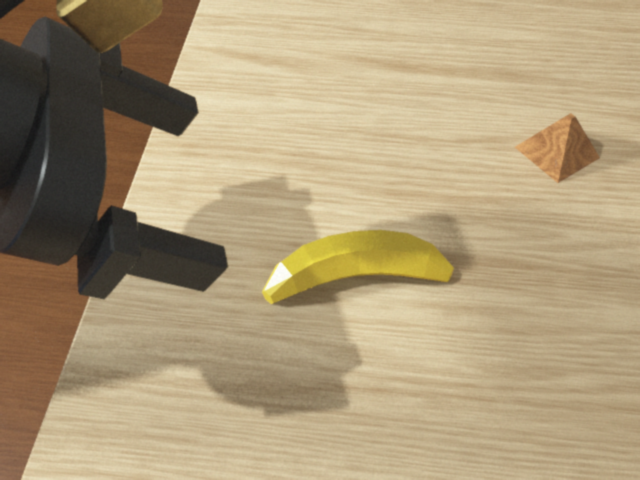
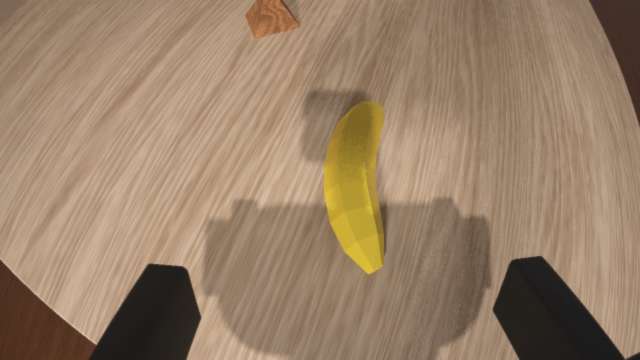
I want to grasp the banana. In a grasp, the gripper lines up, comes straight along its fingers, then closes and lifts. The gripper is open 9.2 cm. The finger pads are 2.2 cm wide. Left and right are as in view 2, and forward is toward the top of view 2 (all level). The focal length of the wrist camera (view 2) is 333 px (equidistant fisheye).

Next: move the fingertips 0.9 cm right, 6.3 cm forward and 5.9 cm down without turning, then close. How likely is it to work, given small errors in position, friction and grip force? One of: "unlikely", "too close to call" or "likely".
too close to call

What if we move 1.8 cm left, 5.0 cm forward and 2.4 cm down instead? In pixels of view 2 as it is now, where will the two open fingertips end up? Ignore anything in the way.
[192, 179] and [410, 178]

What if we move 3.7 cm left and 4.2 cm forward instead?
[122, 167] and [375, 164]
